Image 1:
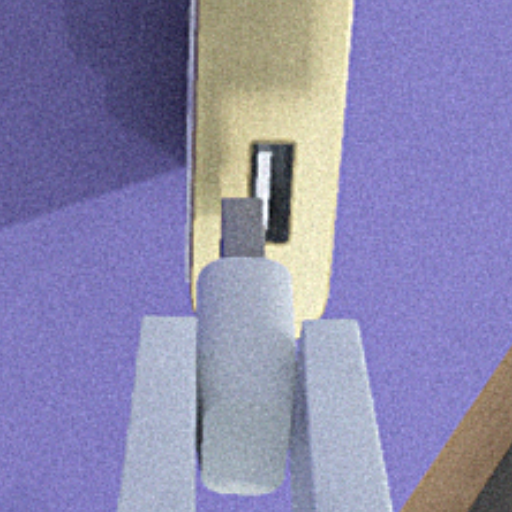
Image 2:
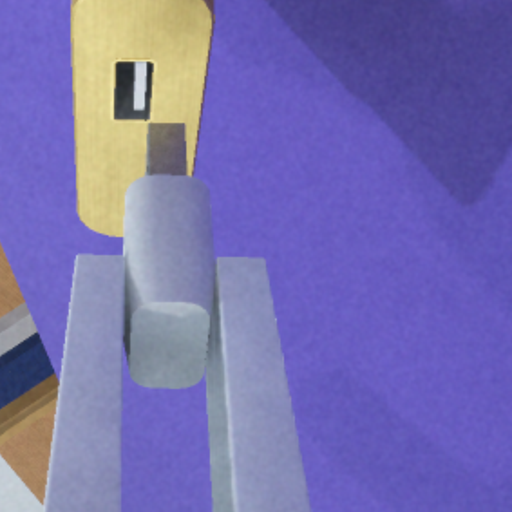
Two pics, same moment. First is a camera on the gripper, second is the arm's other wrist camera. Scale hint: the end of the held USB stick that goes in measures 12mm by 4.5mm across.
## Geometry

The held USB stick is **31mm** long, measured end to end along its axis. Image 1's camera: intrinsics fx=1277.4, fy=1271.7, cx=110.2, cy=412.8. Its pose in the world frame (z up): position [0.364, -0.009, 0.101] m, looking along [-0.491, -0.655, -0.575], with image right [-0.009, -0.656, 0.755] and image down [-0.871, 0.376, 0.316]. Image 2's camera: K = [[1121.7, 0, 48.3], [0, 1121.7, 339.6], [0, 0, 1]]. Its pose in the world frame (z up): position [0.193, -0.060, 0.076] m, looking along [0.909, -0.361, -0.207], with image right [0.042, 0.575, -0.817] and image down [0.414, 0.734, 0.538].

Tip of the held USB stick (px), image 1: (239, 239)
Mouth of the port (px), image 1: (270, 193)
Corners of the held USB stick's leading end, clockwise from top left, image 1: (221, 195), (263, 196), (257, 280), (217, 279)
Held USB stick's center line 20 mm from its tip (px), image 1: (242, 366)
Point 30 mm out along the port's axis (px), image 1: (287, 297)
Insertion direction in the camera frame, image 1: [0.06, -0.49, 0.87]
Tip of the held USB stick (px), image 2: (163, 161)
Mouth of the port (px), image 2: (133, 91)
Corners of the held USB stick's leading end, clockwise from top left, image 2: (147, 121), (185, 121), (179, 198), (143, 198)
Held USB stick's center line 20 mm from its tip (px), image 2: (166, 273)
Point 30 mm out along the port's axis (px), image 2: (129, 300)
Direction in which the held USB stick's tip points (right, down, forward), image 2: [0.05, -0.74, 0.67]
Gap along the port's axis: 11.4 mm
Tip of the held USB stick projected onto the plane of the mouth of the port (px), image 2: (164, 86)
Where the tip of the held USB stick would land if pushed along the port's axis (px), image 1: (236, 203)
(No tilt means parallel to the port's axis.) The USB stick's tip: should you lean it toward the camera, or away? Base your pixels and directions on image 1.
away
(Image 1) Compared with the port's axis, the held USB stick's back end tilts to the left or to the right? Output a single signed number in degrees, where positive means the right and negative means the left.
-3
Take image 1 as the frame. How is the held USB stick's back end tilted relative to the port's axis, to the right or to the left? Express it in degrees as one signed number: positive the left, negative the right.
3
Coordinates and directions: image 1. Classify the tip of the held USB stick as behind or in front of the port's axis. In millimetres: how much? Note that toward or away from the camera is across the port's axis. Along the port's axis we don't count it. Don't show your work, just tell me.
0.6 mm behind
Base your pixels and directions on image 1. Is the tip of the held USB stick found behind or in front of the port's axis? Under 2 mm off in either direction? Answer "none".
none
